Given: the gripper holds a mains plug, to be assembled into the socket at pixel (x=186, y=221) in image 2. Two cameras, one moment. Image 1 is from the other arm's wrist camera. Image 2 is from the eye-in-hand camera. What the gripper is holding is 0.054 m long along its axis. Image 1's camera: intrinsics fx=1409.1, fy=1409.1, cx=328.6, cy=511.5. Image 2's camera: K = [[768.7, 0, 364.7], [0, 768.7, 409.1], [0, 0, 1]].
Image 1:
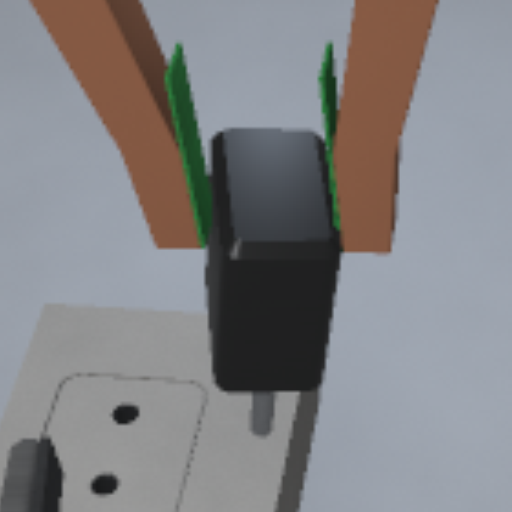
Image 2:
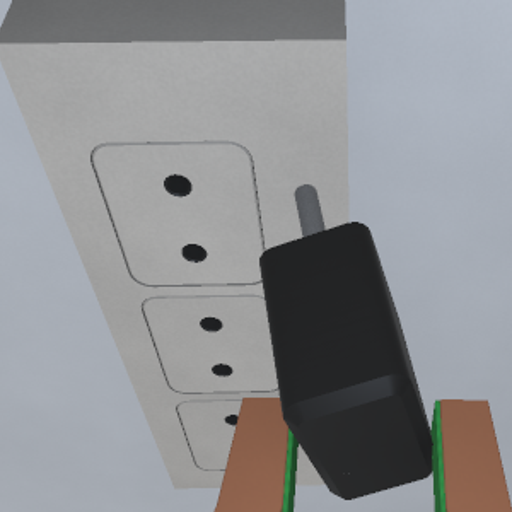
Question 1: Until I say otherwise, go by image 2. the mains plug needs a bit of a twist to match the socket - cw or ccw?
cw

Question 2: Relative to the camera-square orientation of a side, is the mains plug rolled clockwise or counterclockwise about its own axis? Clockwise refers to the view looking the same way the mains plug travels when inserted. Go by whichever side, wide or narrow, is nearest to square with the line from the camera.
counterclockwise

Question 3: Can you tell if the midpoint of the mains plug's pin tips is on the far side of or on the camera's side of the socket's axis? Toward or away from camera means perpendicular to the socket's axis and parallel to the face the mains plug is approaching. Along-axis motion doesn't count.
camera's side

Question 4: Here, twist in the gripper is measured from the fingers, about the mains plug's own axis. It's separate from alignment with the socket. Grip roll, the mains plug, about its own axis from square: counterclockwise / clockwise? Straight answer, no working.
counterclockwise

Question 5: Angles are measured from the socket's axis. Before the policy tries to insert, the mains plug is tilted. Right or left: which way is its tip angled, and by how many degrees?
Left, 9 degrees

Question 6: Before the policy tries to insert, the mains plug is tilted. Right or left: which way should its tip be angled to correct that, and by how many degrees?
Right, 9 degrees

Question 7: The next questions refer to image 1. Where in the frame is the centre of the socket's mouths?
(115, 448)

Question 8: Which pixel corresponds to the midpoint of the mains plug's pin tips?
(257, 393)

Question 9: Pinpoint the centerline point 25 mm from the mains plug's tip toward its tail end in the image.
(264, 304)

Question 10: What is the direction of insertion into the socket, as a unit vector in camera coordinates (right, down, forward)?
[0.05, 0.61, 0.79]

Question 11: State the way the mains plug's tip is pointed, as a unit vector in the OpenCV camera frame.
[-0.10, 0.59, 0.80]

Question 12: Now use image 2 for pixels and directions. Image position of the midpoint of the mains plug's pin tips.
(319, 227)

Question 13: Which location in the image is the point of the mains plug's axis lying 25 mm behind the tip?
(340, 319)

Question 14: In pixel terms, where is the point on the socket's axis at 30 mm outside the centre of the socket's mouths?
(171, 326)

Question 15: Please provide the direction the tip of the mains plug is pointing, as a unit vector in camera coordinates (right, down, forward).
[-0.18, -0.81, 0.56]

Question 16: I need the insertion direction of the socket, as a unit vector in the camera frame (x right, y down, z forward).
[-0.03, -0.82, 0.57]

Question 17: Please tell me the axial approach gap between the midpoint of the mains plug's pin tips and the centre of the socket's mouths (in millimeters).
11

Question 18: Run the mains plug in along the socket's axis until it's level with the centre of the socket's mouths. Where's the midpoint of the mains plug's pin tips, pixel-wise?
(319, 190)

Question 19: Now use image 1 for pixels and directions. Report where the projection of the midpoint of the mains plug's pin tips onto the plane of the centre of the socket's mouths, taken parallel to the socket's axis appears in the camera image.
(262, 430)

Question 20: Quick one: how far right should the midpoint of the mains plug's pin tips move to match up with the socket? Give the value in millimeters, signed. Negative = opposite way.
-30

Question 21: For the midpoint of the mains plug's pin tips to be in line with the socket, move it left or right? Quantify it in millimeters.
30 mm left
